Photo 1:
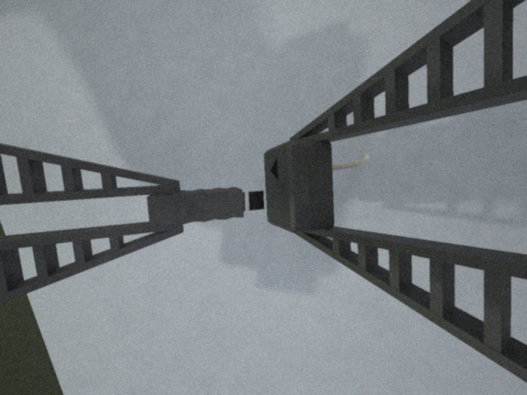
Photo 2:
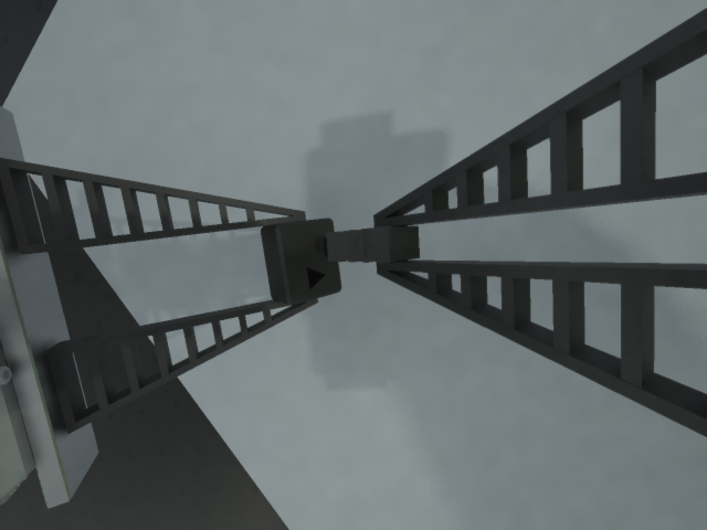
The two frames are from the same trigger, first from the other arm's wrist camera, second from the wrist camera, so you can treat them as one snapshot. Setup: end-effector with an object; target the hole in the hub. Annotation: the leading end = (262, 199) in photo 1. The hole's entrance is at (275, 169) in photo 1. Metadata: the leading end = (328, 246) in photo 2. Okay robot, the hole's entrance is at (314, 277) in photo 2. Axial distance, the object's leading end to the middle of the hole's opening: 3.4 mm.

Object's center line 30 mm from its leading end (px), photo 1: (179, 206)
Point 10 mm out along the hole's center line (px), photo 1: (248, 170)
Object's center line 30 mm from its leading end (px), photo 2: (382, 244)
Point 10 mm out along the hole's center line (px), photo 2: (328, 279)
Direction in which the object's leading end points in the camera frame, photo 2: [-0.60, -0.02, 0.80]
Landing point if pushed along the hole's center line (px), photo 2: (323, 246)
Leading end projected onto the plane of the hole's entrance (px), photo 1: (270, 198)

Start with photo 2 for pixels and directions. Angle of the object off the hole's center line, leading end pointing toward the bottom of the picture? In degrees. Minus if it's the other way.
1

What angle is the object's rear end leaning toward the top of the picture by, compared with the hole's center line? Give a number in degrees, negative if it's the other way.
1

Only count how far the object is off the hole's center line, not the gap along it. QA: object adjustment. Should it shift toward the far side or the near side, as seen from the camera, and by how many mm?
Near side, 3.5 mm

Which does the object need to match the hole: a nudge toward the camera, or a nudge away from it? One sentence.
It needs a nudge toward the camera.
